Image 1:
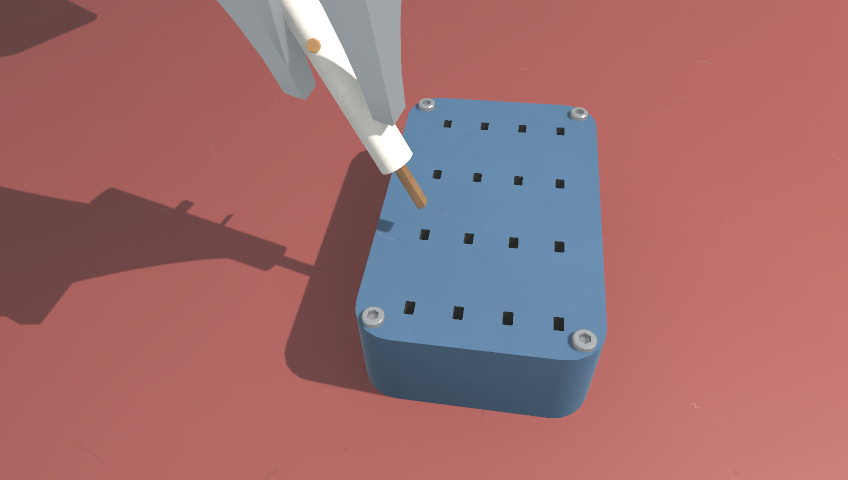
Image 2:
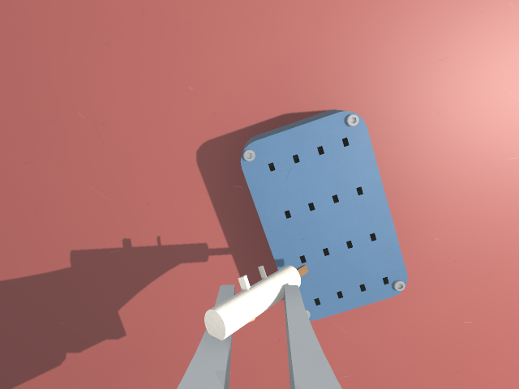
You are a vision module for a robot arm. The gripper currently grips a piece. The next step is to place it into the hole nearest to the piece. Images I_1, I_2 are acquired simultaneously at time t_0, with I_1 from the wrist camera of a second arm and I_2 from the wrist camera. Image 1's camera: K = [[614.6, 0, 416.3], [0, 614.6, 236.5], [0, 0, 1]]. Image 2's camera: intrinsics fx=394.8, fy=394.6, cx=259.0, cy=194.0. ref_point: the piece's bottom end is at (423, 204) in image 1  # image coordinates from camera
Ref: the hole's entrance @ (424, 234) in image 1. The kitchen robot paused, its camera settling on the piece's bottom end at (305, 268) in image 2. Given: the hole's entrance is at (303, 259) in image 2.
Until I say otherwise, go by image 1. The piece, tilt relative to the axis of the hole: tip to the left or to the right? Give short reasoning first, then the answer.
Tip at (423, 204)
50 mm back along its center line: (315, 31)
If it were straight, that would be at (414, 28)
The difference has a component of 105.1 px to the left
At about 4.63 px/mm, that's 105.1 / 4.63 = 22.7 mm
Its tail end leans asin(22.7 / 50) = 27° that way, so its tip points to the right
Answer: right
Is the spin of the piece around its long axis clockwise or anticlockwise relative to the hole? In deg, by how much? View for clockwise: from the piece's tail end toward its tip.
5 degrees anticlockwise
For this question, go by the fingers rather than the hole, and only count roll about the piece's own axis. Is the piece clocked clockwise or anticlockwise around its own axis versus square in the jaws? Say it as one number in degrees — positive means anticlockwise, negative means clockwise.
23
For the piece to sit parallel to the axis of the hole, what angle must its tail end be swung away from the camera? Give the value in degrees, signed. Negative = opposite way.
-21
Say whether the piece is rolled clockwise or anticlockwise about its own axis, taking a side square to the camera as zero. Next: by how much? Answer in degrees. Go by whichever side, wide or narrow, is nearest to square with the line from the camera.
22 degrees clockwise
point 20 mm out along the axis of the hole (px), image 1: (422, 180)
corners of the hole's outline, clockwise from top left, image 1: (421, 229), (430, 229), (428, 240), (419, 239)
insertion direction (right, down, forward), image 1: [0.04, 0.67, 0.74]
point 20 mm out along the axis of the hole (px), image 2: (307, 276)
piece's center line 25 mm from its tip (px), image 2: (278, 285)
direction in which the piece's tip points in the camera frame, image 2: [0.56, -0.13, 0.82]
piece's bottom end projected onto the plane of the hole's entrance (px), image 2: (302, 259)
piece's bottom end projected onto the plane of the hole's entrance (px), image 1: (424, 234)
